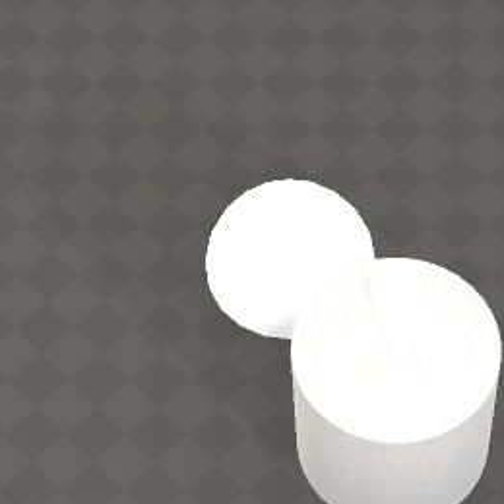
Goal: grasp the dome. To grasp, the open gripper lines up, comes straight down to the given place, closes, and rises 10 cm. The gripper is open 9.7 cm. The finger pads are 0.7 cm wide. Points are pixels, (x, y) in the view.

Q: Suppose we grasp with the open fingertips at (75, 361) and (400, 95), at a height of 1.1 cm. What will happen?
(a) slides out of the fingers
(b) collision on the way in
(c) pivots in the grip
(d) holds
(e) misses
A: a
